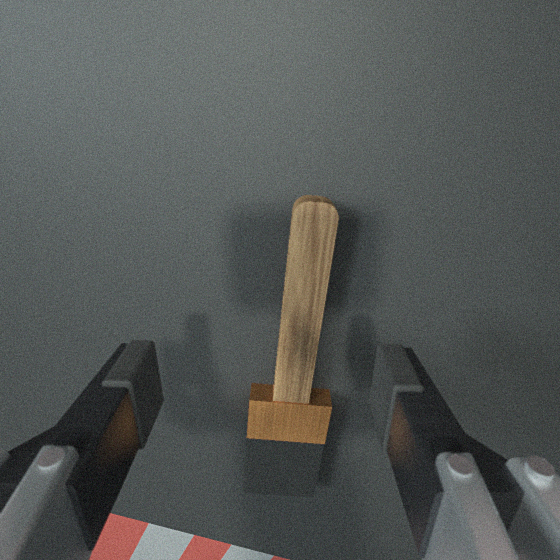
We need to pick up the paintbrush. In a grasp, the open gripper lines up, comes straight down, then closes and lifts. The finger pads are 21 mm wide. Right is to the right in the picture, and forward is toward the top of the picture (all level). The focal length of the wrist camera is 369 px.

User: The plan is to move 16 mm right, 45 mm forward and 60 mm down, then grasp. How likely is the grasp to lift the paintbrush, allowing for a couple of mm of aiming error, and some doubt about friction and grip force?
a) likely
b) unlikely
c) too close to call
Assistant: a

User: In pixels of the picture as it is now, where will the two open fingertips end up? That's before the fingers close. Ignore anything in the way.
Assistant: [229, 189] and [392, 190]

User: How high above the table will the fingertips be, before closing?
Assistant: 4 mm
